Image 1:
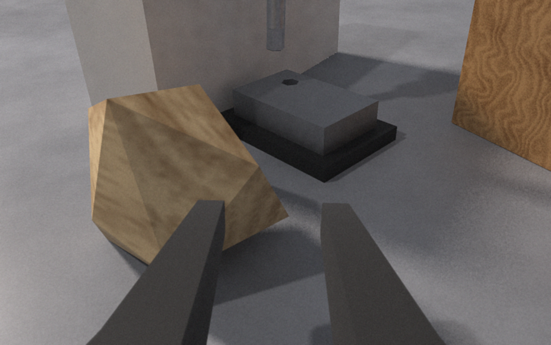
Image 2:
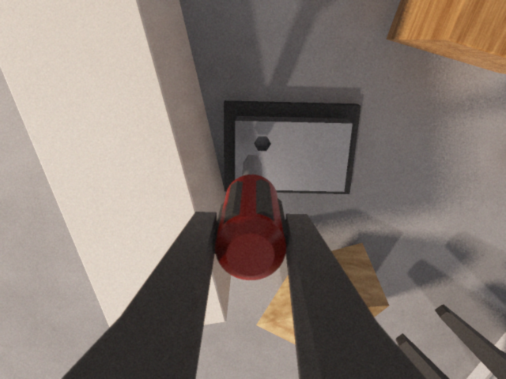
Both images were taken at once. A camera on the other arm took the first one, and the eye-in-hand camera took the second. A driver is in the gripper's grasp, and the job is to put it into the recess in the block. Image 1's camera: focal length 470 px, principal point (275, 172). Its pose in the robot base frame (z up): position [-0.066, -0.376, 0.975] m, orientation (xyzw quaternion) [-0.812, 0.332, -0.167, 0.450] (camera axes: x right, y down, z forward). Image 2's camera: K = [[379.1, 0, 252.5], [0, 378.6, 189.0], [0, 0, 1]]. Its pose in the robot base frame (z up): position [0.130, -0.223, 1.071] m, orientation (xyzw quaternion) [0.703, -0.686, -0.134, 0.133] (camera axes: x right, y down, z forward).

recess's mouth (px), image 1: (290, 82)
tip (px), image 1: (275, 49)
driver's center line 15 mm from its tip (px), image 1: (275, 15)
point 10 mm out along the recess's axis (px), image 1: (289, 61)
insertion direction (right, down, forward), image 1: [0.03, 0.84, 0.54]
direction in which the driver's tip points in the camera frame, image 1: [-0.02, 0.86, 0.50]
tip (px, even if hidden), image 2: (252, 162)
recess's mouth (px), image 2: (262, 143)
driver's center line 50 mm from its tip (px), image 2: (251, 199)
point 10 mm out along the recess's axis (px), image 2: (262, 149)
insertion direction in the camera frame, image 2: [0.01, -0.37, 0.93]
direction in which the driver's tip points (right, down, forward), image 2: [0.00, -0.31, 0.95]
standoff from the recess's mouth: 15.9 mm
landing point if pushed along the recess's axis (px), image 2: (252, 152)
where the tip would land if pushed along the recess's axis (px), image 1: (276, 82)
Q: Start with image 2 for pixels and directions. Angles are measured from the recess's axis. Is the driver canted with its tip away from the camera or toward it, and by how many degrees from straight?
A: Tip away from the camera, 4°
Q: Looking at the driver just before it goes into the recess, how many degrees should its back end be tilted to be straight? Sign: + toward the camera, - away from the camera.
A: -4°
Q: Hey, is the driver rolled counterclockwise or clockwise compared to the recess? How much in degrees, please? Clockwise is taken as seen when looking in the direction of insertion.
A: clockwise, 2°
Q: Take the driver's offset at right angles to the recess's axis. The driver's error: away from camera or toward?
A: Away from the camera.
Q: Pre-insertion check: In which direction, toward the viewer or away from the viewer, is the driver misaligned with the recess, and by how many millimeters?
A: Away from the viewer, 4.3 mm
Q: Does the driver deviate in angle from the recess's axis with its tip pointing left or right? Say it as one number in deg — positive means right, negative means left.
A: 0
